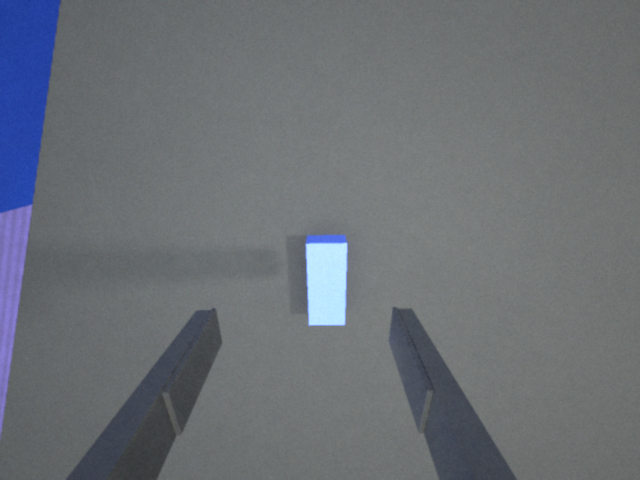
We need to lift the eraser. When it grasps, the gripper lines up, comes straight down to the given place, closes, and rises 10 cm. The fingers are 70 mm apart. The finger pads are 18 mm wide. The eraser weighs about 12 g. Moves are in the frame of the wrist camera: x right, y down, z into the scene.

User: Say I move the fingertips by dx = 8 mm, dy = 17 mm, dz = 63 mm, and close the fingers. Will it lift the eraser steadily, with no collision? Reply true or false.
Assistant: true

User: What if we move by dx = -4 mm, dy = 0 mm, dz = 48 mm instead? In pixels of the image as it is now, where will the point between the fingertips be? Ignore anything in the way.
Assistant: (303, 298)

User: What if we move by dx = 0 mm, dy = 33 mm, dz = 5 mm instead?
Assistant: (305, 399)

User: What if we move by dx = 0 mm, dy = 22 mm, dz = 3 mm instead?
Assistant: (305, 375)

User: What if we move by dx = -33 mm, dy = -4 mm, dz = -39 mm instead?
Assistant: (173, 355)

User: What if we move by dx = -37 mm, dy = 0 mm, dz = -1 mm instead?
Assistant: (213, 325)

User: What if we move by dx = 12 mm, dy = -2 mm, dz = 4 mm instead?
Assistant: (333, 316)

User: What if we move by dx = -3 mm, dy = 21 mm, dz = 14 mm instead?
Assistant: (300, 360)
